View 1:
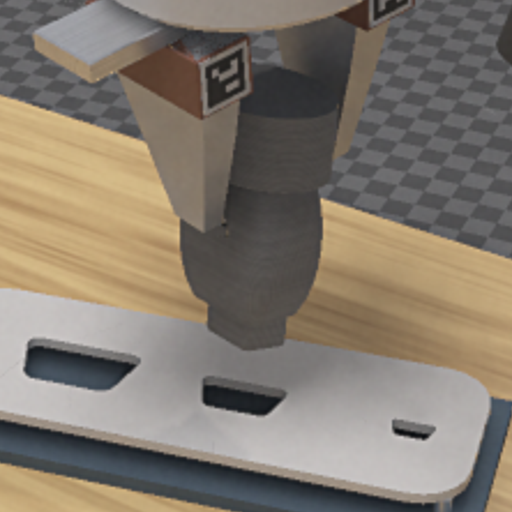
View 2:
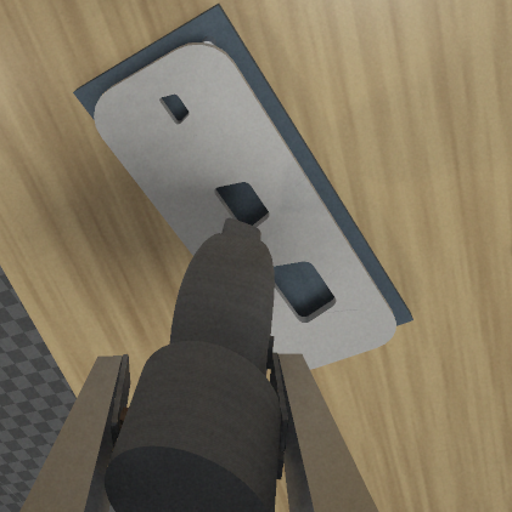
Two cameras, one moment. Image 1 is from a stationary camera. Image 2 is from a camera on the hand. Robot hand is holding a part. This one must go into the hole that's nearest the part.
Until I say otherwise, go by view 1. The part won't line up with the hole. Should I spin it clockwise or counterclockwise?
Spin it 33.0° counterclockwise.
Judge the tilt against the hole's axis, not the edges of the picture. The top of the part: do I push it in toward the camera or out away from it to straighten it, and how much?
In toward the camera, 7.6 degrees
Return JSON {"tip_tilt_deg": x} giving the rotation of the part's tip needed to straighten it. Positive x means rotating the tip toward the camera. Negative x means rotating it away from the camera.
{"tip_tilt_deg": -7.6}
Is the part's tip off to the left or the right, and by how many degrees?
The left, 2.9°
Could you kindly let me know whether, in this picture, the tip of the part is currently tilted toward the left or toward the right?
The tip is tilted toward the left.
